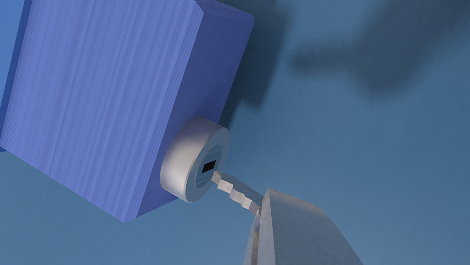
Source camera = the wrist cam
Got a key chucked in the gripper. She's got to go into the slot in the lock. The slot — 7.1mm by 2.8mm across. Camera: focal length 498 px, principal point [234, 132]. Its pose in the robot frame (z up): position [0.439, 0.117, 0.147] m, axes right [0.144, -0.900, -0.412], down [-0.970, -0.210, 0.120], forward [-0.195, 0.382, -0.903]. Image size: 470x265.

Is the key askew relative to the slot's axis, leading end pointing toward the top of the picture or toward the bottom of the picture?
up

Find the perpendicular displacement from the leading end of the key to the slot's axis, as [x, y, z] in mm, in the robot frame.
[0.3, -0.1, -2.6]

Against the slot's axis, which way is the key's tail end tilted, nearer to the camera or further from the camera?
nearer

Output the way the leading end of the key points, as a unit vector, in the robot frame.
[0.16, 0.92, -0.36]

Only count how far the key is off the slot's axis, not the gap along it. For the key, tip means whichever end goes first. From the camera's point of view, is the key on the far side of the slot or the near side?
The near side

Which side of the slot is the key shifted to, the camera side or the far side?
The camera side, 2.3 mm.

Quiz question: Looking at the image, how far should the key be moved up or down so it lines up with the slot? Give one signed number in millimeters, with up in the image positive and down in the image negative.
+1.3 mm

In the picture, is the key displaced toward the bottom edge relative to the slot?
Yes

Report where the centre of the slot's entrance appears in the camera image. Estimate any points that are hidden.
[209, 166]

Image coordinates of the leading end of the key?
[215, 175]

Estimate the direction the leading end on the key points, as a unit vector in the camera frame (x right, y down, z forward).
[-0.66, -0.39, 0.64]

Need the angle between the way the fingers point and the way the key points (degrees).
45

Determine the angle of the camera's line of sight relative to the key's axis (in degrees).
51

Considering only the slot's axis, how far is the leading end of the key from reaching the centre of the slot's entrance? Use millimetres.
3.6 mm

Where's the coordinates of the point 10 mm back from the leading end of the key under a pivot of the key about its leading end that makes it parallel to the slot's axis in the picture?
[248, 192]

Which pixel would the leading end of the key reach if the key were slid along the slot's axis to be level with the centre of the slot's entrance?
[204, 169]

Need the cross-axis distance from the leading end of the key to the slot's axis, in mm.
2.6
